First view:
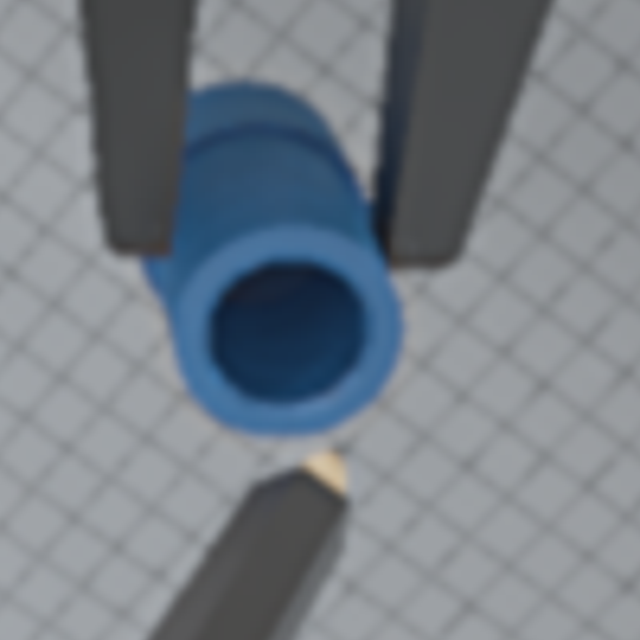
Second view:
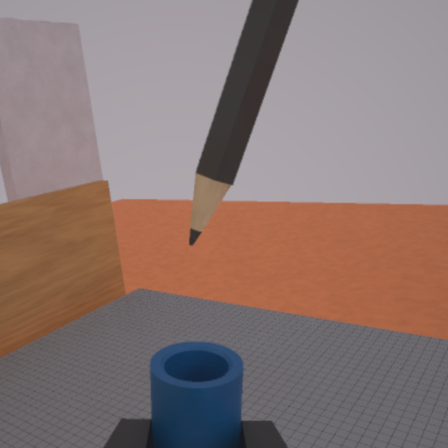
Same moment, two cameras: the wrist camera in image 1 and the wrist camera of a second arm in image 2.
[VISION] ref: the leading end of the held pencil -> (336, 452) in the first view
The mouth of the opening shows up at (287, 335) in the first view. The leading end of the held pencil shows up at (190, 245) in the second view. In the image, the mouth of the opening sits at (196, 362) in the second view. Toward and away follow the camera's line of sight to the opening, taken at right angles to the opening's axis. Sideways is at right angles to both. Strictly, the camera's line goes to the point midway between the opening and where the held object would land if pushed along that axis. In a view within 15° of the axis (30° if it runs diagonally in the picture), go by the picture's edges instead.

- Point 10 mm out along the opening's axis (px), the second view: (196, 319)
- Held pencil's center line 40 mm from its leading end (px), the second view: (263, 32)
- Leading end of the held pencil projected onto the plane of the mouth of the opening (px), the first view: (300, 350)
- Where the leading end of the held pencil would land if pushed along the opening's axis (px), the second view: (190, 359)
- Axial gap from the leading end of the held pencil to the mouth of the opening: 25.5 mm
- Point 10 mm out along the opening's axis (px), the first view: (300, 372)

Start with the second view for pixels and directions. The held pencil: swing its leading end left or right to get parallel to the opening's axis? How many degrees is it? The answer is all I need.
Right, 18°

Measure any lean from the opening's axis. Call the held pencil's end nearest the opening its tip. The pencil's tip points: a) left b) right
a
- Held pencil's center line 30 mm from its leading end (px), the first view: (247, 598)

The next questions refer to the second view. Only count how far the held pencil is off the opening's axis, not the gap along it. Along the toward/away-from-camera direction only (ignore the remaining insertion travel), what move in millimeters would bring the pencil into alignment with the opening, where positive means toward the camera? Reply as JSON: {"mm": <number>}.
{"mm": 1.3}

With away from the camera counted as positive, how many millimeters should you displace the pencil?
-1.3 mm

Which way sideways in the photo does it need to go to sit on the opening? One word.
right

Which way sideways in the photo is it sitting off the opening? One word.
left

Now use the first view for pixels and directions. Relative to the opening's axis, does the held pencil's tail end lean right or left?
Left
